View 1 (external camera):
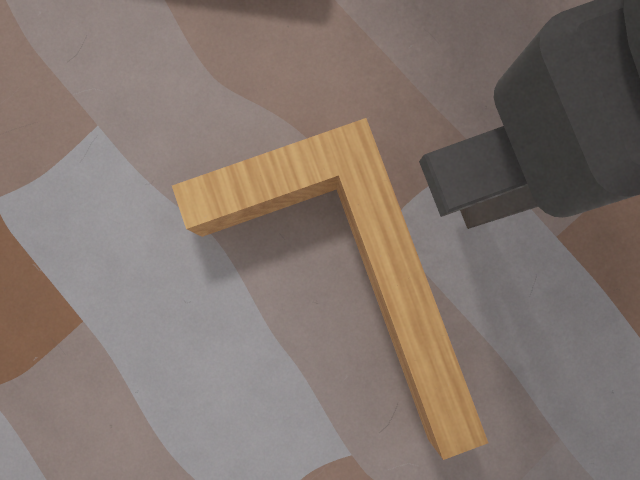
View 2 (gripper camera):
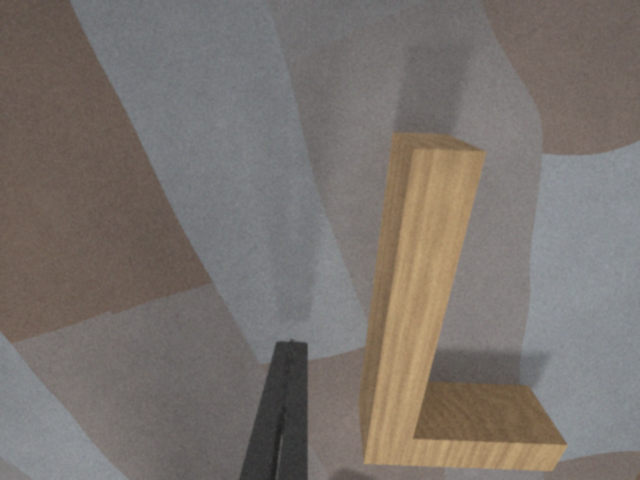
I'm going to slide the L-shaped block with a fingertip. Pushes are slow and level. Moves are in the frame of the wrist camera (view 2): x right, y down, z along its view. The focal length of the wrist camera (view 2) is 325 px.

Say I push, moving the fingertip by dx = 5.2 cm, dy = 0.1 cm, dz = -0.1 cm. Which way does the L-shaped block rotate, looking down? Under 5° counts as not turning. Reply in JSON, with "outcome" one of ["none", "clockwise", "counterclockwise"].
{"outcome": "none"}

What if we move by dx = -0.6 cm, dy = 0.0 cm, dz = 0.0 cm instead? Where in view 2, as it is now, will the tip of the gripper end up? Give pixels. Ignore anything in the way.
(278, 352)
